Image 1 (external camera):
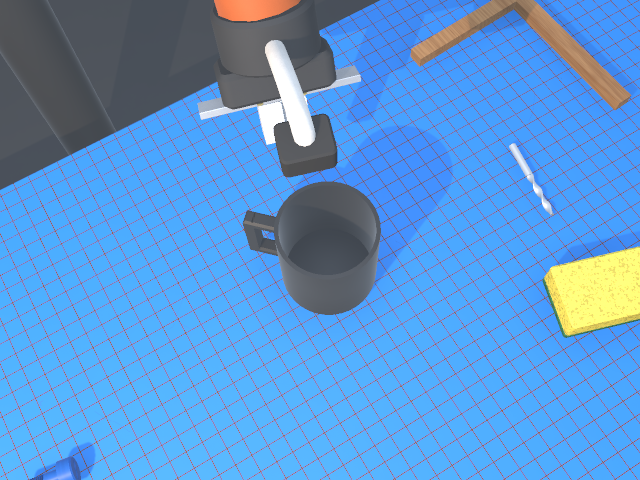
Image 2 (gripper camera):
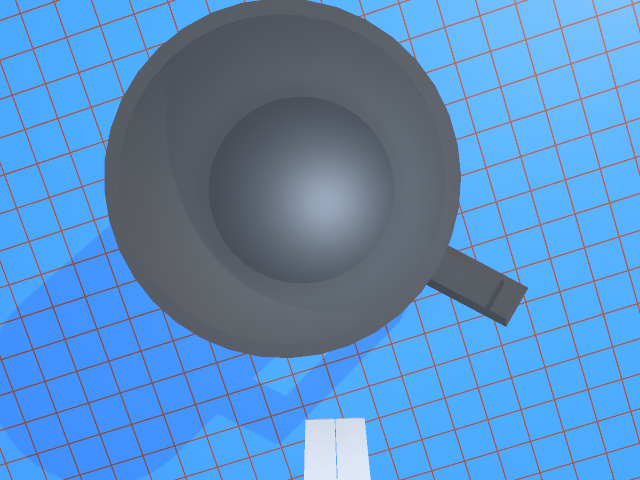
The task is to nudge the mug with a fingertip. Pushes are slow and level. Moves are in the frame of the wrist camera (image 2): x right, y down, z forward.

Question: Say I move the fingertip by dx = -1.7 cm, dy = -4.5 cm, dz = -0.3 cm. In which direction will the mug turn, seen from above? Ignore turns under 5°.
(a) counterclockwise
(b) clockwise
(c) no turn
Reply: b
